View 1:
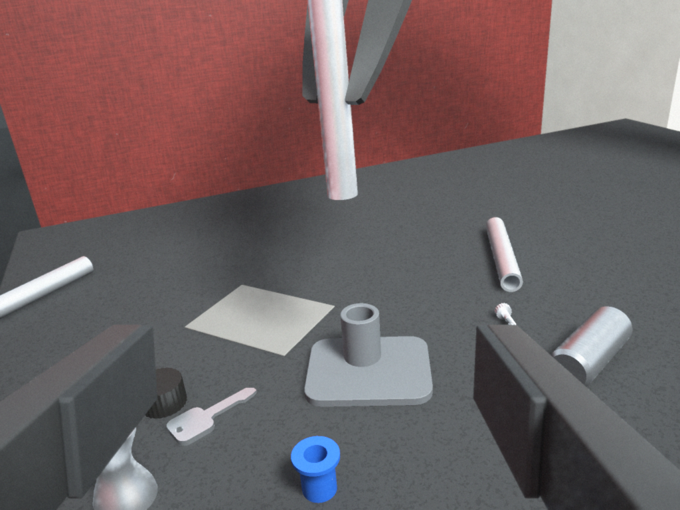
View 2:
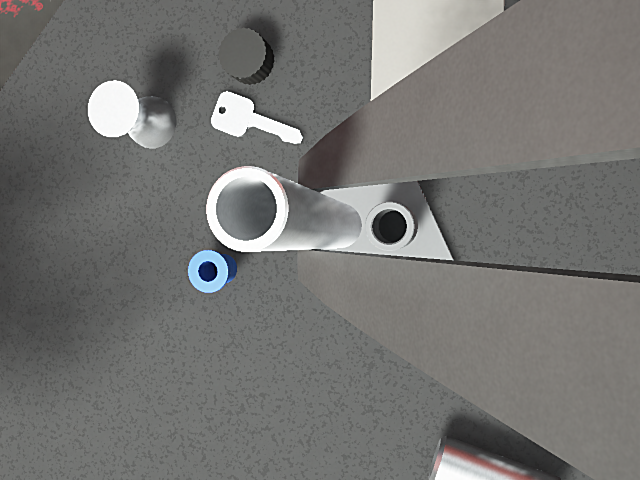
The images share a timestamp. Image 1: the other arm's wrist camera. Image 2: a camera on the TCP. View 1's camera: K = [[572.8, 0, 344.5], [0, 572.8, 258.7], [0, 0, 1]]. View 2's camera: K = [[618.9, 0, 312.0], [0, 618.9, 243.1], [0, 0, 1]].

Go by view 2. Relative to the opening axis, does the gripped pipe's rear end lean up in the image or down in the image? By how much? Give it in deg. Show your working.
Tip at x=339, y=225
50 mm back along its center line: x=304, y=219
If it were straight, that would be at x=301, y=225
The difference has a component of 5.9 px up in the image
At about 4.26 px/mm, that's 5.9 / 4.26 = 1.4 mm
Its rear end leans asin(1.4 / 50) = 2° that way, so its tip points down in the image
Answer: Up, 2 deg

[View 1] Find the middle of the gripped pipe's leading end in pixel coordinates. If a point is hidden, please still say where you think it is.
x=342, y=194

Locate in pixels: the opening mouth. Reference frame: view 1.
x=359, y=312

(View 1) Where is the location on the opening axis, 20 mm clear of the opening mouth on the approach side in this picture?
x=357, y=280

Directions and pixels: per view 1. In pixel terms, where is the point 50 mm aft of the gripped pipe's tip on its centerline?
x=332, y=85

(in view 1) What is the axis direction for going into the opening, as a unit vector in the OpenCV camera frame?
[0.07, 0.89, 0.45]

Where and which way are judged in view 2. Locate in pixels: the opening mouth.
x=389, y=226

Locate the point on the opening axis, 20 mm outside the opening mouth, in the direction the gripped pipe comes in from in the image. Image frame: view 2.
x=384, y=226

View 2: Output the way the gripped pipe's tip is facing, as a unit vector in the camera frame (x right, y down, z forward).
[0.21, 0.00, 0.98]

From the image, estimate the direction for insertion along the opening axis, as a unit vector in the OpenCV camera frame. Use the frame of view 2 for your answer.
[0.22, -0.03, 0.97]

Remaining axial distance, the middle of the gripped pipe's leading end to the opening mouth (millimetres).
70.2 mm

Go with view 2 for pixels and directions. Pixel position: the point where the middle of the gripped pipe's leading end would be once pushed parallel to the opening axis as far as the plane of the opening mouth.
x=368, y=225

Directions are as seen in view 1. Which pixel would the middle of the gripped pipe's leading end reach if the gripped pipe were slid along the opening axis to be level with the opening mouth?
x=352, y=321

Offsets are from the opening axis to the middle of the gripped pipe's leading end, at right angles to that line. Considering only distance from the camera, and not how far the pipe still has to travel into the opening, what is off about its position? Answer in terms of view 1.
It is too close to the camera
